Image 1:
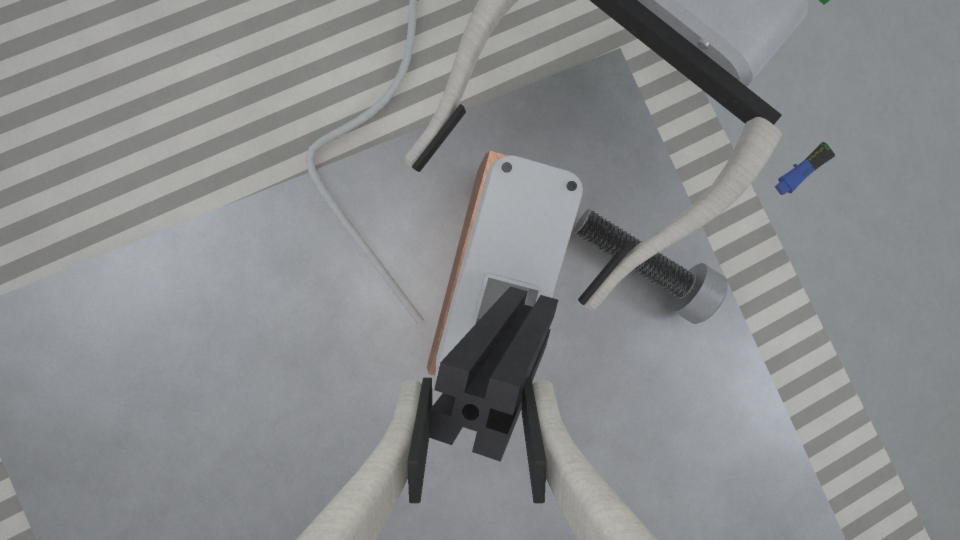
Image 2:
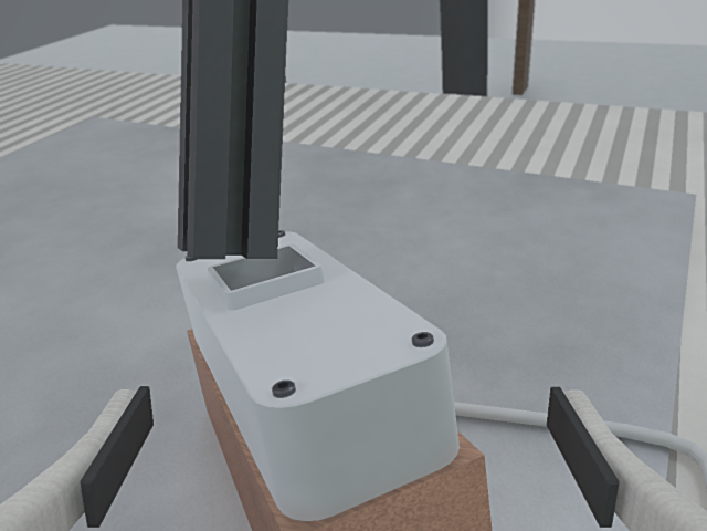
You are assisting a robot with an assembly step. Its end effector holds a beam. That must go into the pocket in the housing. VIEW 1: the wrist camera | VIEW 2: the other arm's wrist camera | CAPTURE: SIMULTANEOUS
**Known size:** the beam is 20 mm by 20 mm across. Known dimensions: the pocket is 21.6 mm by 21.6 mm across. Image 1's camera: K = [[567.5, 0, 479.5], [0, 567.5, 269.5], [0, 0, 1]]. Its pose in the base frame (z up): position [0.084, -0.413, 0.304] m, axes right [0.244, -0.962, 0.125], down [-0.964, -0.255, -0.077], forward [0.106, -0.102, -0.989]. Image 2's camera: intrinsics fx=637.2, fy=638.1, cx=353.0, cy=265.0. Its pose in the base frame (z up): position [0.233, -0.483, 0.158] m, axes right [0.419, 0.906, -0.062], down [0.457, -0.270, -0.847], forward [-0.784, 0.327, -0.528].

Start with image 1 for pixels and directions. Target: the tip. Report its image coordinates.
(528, 316)
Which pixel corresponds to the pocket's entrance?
(506, 309)
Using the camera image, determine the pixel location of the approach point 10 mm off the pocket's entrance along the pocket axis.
(509, 314)
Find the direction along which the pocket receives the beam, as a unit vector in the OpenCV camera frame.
[-0.07, -0.14, 0.99]
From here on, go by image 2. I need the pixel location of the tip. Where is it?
(225, 253)
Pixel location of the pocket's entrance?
(262, 266)
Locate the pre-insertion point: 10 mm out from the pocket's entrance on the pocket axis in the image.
(254, 229)
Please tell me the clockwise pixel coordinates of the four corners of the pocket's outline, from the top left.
(212, 267), (289, 245), (315, 265), (230, 290)
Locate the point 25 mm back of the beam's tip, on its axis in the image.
(229, 150)
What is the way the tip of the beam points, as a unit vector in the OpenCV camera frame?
[-0.06, 0.99, 0.14]
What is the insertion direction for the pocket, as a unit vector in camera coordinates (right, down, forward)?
[0.15, 0.93, 0.34]
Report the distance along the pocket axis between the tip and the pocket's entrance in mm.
6.0 mm
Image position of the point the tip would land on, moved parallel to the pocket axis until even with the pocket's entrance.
(231, 275)
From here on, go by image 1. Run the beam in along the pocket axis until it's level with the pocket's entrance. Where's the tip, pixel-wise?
(526, 313)
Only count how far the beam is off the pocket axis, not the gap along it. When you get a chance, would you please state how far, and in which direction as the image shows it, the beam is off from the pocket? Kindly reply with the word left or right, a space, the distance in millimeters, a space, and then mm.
right 8.1 mm
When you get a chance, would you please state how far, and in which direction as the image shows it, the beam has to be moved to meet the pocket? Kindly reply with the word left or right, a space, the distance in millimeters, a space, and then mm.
left 8.1 mm
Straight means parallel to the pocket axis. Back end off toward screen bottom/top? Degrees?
Toward screen bottom, 2°
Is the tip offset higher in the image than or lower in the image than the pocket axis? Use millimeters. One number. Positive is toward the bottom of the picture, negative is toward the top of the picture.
1.8
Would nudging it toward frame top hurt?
No
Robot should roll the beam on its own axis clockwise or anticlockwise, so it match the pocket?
clockwise
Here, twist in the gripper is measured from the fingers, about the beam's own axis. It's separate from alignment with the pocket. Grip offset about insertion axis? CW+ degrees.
+13°
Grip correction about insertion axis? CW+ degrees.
-13°
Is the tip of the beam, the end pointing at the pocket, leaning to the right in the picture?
Yes
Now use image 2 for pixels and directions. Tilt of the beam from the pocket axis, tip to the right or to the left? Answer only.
left
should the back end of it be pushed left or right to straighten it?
left
